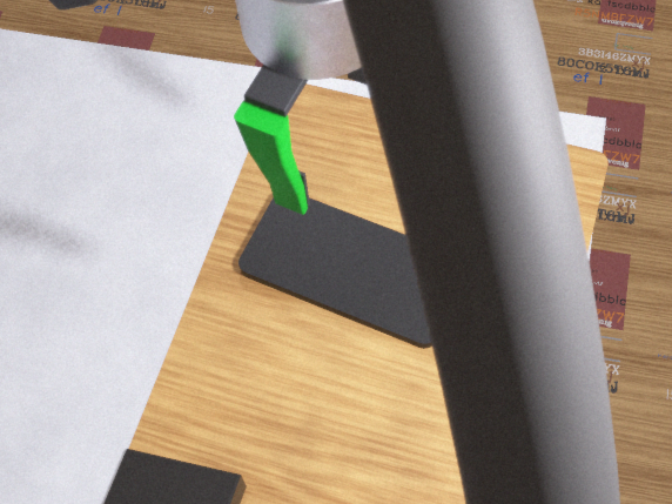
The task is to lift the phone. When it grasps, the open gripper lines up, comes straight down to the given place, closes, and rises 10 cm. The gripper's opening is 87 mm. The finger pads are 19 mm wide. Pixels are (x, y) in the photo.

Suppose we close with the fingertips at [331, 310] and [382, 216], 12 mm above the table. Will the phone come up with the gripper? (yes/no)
no
